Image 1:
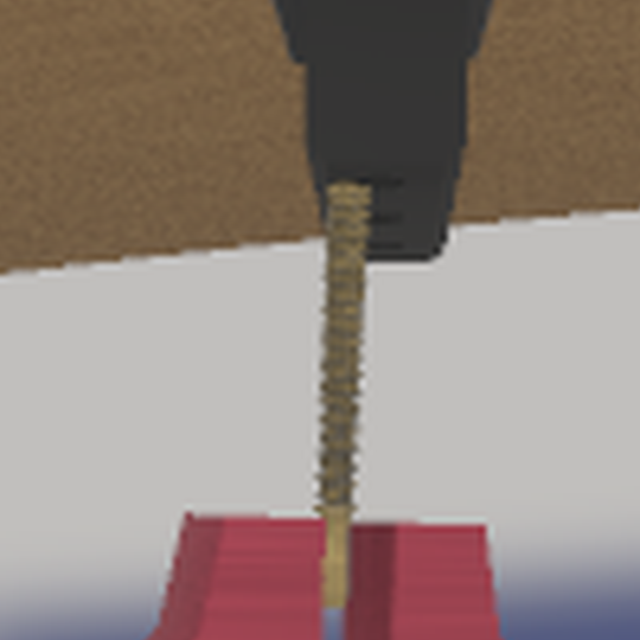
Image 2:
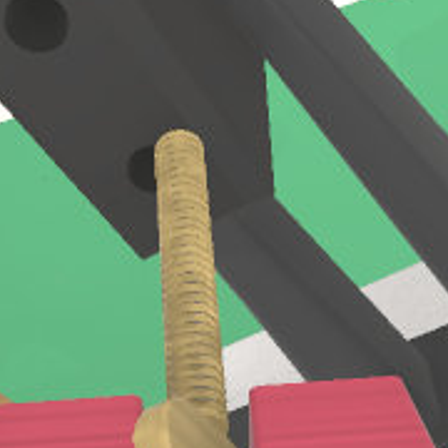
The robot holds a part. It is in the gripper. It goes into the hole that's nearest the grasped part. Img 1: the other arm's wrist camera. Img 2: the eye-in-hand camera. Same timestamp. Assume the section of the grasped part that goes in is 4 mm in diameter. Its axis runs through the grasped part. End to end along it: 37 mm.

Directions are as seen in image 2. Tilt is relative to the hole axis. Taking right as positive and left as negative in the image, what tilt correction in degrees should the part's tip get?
2°
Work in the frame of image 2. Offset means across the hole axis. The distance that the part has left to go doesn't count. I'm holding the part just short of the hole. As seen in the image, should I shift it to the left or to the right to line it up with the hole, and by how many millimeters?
To the left, 2 mm
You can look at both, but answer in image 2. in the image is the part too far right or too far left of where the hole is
too far right
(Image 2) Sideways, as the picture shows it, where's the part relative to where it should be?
Too far right
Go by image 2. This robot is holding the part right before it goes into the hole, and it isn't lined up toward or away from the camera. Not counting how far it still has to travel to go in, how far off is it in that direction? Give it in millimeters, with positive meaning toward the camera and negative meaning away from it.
+2 mm
